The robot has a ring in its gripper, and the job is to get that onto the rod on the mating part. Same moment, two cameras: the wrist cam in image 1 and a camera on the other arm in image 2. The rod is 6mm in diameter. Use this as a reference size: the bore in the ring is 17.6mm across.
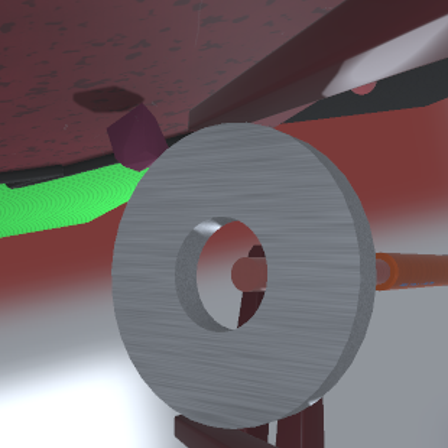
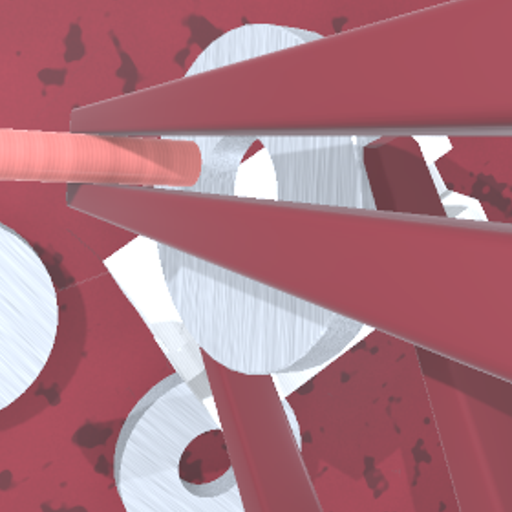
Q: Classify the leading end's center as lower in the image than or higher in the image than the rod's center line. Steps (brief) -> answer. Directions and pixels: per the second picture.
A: Leading end at (236,196), rod at (189,163)
Gap along the axis ≈ 7.5 mm
Pushed straight on, it lands at (188,194)
Its miss has a component of 30.9 px toward the bottom of the picture
Scale that way ≈ 7.68 px/mm
Offset = 30.9 / 7.68 = 4.0 mm
Answer: lower
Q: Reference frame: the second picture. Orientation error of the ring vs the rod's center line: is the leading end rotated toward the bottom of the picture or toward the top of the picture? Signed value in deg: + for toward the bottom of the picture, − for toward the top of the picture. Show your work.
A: Leading end at (236,196)
10 mm back along its center line: (295,197)
If it were straight, that would be at (297,197)
The difference has a component of 0.0 px toward the top of the picture
At about 7.18 px/mm, that's 0.0 / 7.18 = 0.0 mm
Its rear end leans asin(0.0 / 10) = 0° that way
Answer: 0
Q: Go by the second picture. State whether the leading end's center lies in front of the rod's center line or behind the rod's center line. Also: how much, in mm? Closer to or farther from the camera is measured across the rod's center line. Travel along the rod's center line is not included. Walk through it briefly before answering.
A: The second picture: leading end at (236,196), rod at (189,163)
The first picture: leading end at (239,275), rod at (245,274)
Let g be the gap along the axis, d the offset away from the second picture's camera, and s the offset downward in the second picture
s ≈ 4.0 mm
In the second picture it looks 6.4 mm out along the axis: 0.87 g - 0.49 d + 0.01 s = 6.4
In the first picture it looks 0.1 mm across the axis (down is positive): -1.0 d + 0.08 s = 0.1
Solving: g = 7.4 mm, d = 0.2 mm
Answer: behind, 0.2 mm
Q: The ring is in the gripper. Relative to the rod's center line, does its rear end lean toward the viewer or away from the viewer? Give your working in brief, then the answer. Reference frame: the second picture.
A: Leading end at (236,196)
10 mm back along its center line: (295,197)
If it were straight, that would be at (297,197)
The difference has a component of 1.7 px away from the viewer
At about 4.4 px/mm, that's 1.7 / 4.4 = 0.4 mm
Its rear end leans asin(0.4 / 10) = 2° that way, so its leading end points toward the viewer
Answer: away
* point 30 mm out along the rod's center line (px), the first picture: (119,277)
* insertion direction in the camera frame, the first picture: [0.59, 0.00, 0.81]
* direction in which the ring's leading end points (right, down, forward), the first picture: [0.59, 0.04, 0.81]
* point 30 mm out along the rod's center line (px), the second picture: (369,172)
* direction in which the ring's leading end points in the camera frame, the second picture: [-0.89, -0.06, -0.45]
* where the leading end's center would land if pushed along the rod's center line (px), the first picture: (264,274)
